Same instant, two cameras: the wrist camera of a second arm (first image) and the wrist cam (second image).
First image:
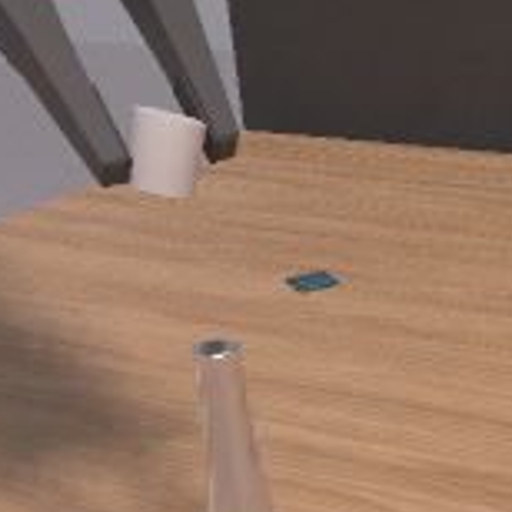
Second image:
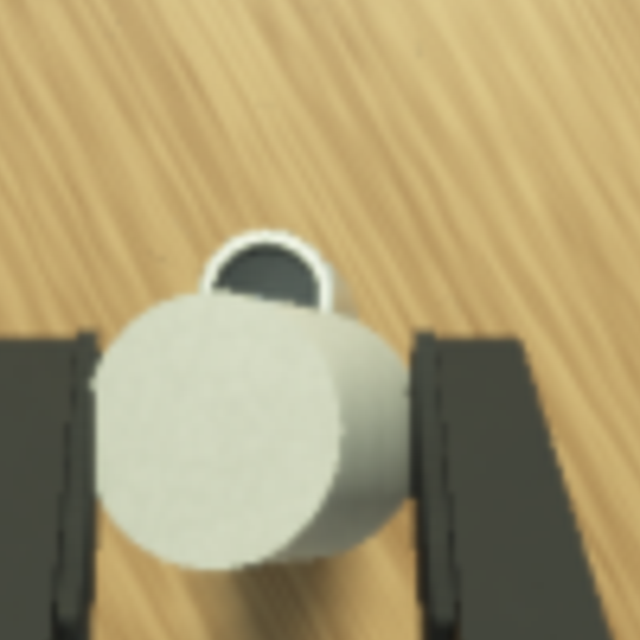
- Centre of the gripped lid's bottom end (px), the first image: [158, 190]
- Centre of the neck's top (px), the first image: [215, 347]
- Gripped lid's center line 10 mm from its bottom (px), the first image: [165, 143]
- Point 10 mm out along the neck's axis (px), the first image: [208, 303]
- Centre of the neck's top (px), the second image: [265, 296]
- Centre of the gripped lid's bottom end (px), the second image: [307, 434]
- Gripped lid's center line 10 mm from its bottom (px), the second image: [247, 432]
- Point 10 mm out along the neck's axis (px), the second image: [262, 287]
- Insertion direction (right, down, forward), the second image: [0.03, 0.18, 0.98]
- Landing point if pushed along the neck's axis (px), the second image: [310, 434]
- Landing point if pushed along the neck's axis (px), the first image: [182, 336]

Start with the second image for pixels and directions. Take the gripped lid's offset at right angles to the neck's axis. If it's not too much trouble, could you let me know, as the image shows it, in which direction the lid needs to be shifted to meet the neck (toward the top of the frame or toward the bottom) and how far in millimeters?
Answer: Toward the top of the frame, 10.8 mm

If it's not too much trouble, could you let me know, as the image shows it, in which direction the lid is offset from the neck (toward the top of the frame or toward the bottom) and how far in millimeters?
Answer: Toward the bottom of the frame, 10.8 mm

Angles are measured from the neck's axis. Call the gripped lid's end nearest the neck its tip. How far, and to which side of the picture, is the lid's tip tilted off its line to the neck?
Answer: 20° to the right

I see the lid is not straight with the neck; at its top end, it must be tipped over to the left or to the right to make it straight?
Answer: It must be tipped to the right.

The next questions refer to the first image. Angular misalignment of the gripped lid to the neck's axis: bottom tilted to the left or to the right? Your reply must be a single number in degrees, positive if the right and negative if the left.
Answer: -19

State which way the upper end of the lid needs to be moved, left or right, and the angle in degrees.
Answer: Left, 19 degrees
